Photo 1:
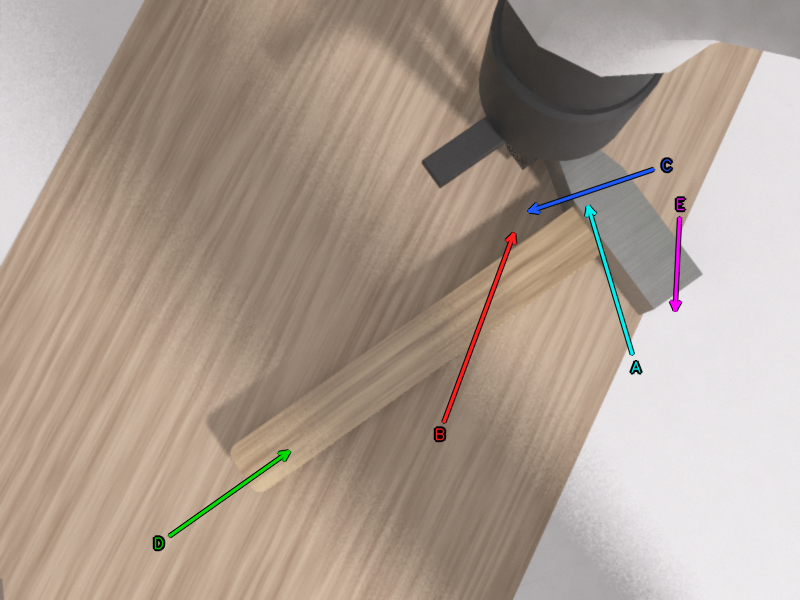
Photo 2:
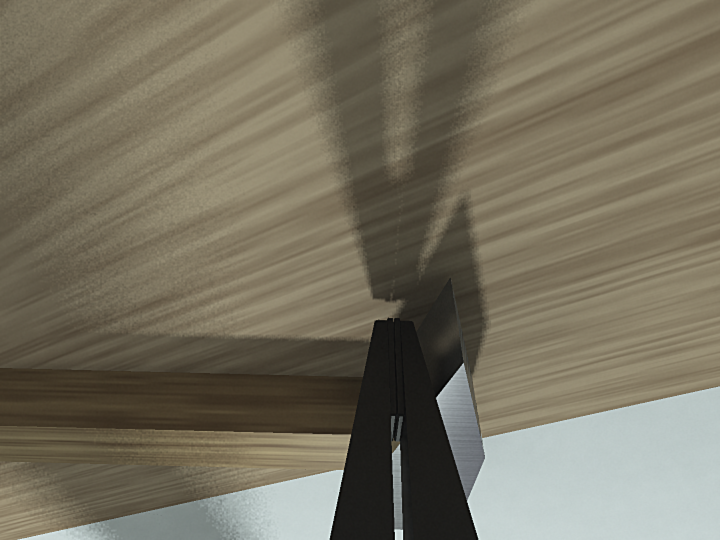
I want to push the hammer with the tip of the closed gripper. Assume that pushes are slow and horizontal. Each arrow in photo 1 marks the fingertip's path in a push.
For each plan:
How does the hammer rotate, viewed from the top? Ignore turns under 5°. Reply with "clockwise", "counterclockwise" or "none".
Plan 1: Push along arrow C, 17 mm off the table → counterclockwise
